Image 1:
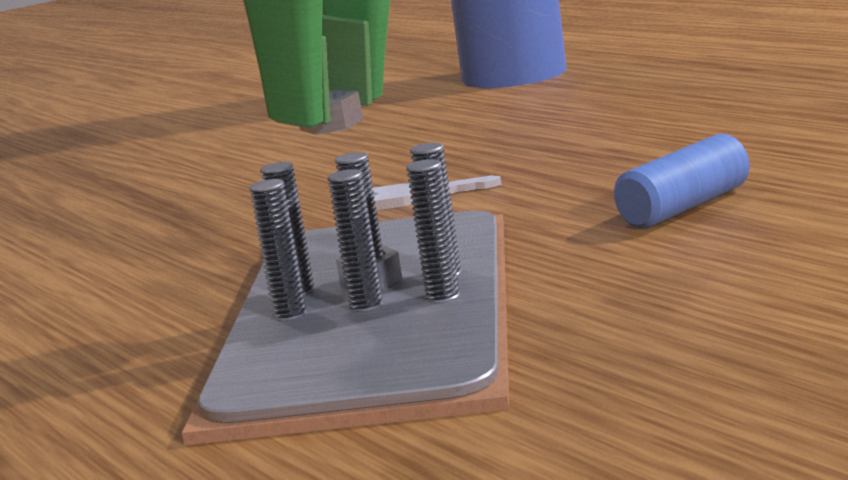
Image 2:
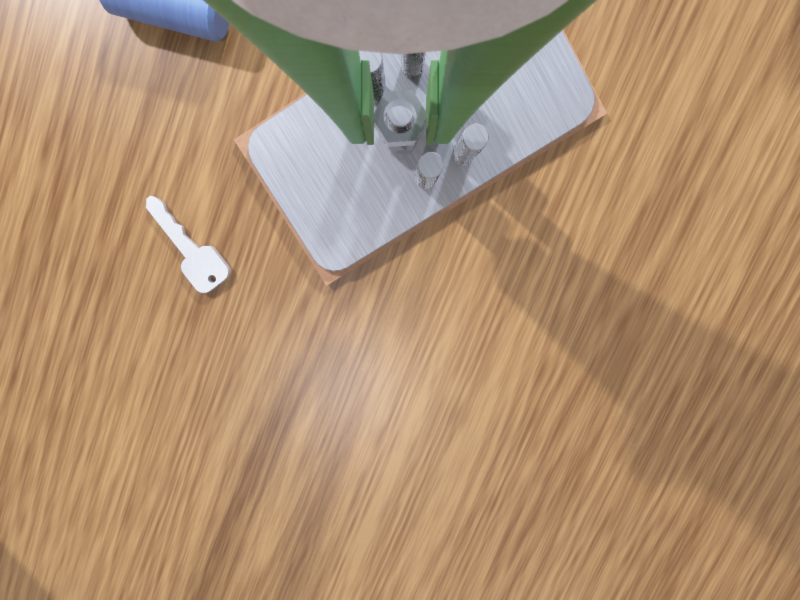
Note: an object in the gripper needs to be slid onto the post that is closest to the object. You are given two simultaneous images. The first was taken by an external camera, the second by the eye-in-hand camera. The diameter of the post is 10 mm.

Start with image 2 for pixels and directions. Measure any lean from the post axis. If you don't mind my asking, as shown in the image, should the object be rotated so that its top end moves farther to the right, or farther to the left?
Its top end should move 2.2° farther to the left.
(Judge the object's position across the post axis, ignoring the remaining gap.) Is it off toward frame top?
No
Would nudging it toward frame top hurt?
No
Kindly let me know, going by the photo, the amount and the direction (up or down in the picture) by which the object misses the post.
Down, 5.5 mm
